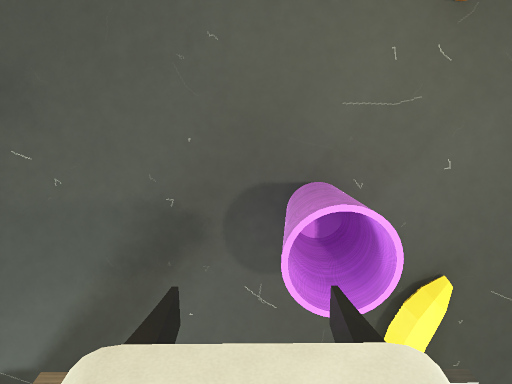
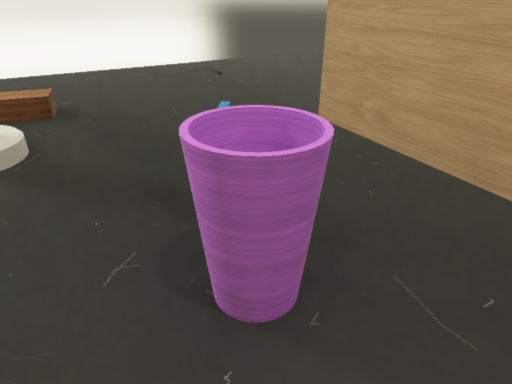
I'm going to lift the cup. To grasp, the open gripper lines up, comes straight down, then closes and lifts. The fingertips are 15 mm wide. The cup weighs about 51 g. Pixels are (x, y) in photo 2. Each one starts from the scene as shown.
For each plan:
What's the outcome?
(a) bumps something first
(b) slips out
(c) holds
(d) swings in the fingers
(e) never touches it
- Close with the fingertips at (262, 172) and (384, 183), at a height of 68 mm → c
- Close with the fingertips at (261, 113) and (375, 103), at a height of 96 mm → e
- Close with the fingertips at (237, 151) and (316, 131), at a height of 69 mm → a
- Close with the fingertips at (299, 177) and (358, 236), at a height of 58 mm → a
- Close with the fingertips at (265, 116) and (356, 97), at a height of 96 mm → e
